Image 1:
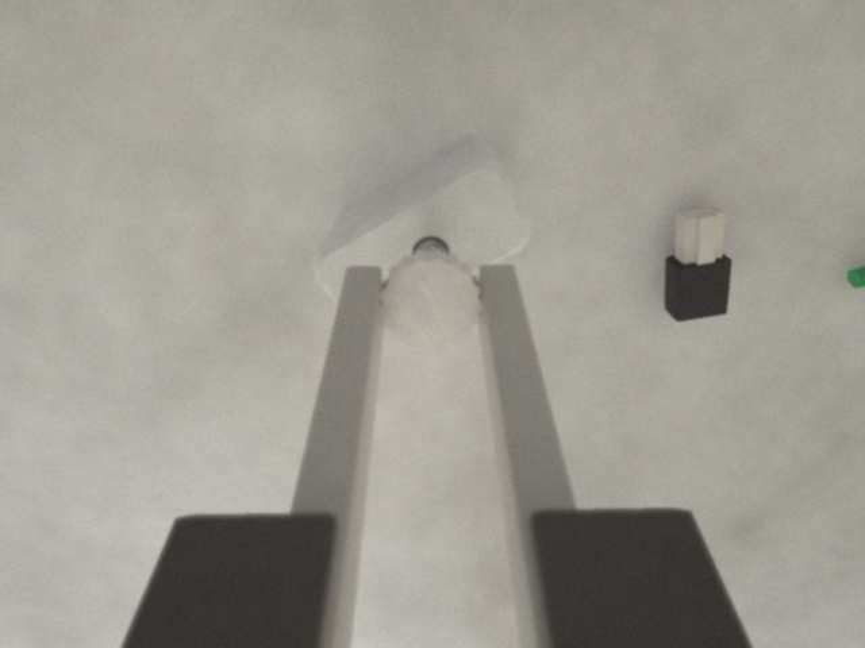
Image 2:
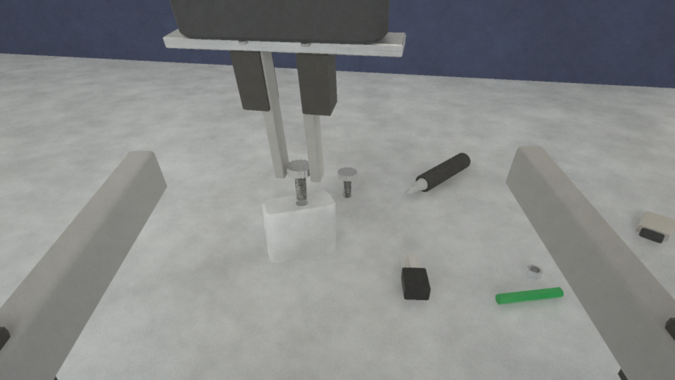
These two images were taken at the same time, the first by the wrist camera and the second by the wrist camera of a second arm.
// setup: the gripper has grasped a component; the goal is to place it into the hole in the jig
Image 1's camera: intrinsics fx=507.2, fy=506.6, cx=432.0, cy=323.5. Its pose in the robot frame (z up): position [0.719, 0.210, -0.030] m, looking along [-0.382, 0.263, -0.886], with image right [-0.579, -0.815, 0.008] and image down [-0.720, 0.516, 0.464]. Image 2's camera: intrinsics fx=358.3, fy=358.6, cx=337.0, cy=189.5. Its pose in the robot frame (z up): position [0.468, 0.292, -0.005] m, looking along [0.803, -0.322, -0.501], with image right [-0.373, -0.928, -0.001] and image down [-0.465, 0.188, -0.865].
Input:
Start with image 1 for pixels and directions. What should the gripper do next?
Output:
It's lined up and straight, so push it straight in.

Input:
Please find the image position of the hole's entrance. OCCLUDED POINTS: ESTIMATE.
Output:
(431, 254)

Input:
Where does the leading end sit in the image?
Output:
(430, 256)

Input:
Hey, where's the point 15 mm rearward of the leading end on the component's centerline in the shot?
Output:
(430, 281)

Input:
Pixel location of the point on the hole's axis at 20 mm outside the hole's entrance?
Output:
(431, 287)

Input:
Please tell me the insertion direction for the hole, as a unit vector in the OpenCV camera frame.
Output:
[-0.01, -0.46, 0.89]

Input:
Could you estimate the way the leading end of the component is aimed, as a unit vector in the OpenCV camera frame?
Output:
[-0.01, -0.46, 0.89]

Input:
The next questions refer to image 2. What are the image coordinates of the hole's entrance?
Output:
(301, 202)

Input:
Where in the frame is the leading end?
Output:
(301, 199)

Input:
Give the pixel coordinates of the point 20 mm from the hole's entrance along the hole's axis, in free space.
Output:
(300, 178)

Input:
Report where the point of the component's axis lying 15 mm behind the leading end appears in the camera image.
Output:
(300, 181)

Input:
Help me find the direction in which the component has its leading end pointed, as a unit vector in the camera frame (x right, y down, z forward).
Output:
[0.00, 0.87, 0.50]

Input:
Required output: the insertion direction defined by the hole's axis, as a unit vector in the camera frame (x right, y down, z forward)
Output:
[0.00, 0.87, 0.50]

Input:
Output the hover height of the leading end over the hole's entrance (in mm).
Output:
3.0 mm

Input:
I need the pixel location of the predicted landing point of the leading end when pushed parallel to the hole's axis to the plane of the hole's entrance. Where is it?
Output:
(301, 202)

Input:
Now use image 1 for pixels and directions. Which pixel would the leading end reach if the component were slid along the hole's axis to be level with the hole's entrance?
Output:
(430, 252)
